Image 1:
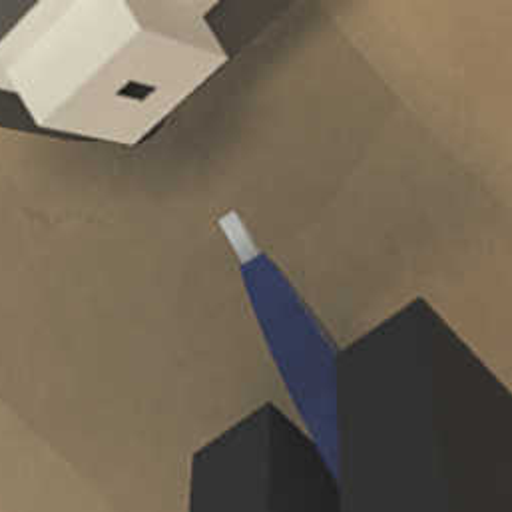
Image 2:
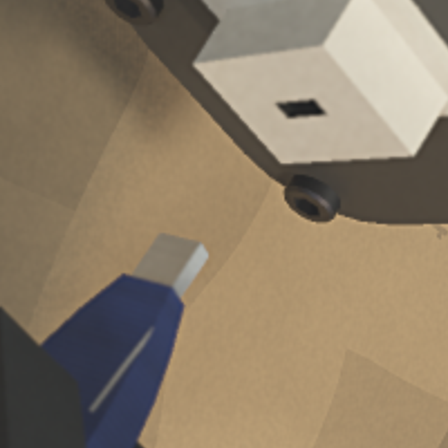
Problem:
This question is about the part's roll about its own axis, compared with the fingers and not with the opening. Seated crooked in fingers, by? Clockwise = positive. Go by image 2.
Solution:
+16°

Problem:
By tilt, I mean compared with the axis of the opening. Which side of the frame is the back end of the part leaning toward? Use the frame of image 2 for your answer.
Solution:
Left

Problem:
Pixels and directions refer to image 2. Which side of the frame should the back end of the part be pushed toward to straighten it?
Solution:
Right

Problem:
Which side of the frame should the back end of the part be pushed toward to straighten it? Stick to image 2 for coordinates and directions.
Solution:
Right

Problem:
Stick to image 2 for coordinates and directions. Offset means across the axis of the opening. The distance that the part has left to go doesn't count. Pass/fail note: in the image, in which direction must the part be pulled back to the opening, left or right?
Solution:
Right

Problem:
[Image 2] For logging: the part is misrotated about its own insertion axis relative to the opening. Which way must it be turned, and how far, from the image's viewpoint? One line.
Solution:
counterclockwise 16 degrees

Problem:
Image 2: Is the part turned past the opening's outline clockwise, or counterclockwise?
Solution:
clockwise

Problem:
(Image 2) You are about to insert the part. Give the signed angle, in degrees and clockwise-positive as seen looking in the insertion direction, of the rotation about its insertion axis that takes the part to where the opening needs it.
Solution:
-16°

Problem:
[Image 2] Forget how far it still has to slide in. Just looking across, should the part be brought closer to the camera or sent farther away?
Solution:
closer

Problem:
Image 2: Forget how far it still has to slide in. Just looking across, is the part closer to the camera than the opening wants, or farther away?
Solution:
farther away

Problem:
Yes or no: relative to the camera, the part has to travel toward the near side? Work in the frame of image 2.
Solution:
Yes
